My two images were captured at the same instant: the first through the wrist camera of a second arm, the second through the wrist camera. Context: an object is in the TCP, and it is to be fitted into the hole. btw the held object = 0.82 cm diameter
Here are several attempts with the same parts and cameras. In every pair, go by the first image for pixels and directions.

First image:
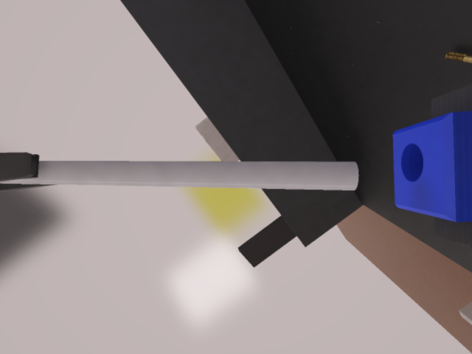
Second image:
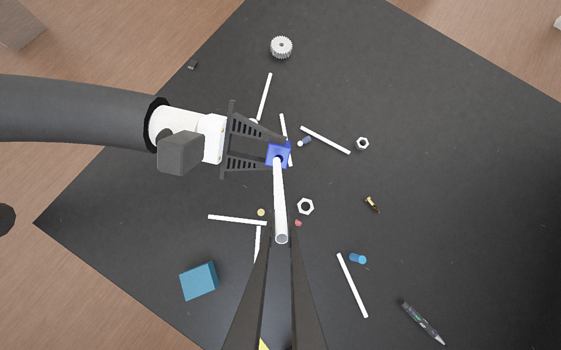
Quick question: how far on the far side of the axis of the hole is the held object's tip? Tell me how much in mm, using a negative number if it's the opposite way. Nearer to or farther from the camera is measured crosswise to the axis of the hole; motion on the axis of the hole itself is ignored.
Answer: -3

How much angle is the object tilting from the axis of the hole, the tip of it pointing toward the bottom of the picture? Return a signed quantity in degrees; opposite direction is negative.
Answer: 3

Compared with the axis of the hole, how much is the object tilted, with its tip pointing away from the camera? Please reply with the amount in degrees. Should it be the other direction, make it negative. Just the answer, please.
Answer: -3

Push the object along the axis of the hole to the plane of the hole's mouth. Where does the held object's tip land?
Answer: (417, 173)

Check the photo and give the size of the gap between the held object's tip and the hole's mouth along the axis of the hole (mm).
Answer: 17 mm

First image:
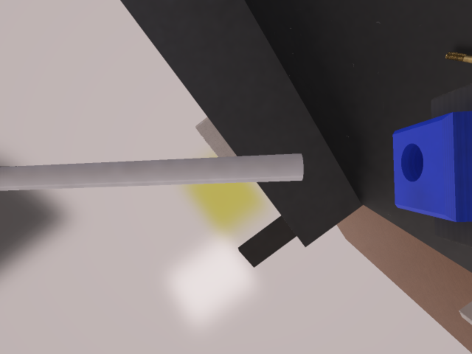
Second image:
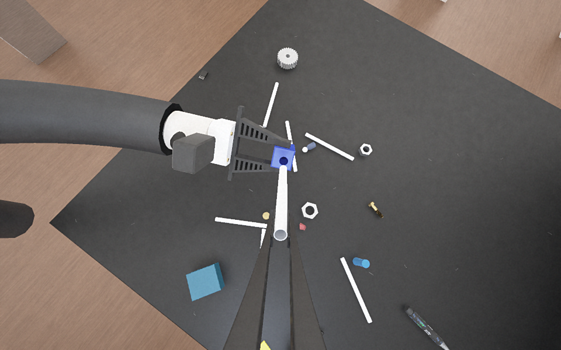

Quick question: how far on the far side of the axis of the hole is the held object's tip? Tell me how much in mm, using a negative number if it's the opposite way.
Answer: 0

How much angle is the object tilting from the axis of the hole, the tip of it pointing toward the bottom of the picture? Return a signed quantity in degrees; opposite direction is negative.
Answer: 0

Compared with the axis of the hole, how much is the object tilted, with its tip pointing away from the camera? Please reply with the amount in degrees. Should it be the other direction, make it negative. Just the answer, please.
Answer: 0

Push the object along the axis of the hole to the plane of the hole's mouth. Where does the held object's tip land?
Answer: (411, 162)

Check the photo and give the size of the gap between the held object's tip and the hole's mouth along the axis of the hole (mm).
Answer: 32 mm

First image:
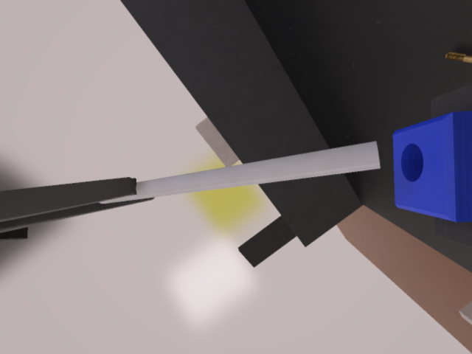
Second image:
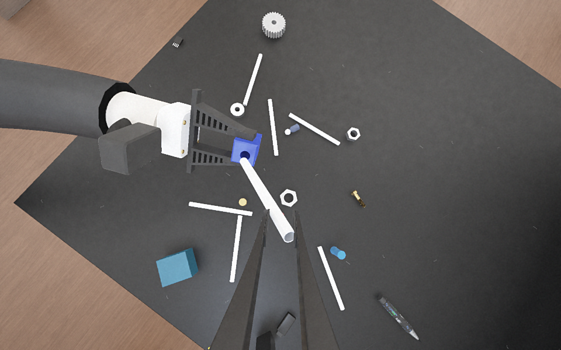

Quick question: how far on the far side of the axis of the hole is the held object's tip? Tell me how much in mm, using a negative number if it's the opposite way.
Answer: 1

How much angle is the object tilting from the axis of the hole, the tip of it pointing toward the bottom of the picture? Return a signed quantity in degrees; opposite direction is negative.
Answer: -7

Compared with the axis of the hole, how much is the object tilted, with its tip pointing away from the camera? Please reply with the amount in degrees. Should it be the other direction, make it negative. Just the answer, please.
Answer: -22

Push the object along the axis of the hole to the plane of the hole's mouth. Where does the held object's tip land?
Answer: (410, 153)

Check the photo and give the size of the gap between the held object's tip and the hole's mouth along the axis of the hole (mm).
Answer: 9 mm
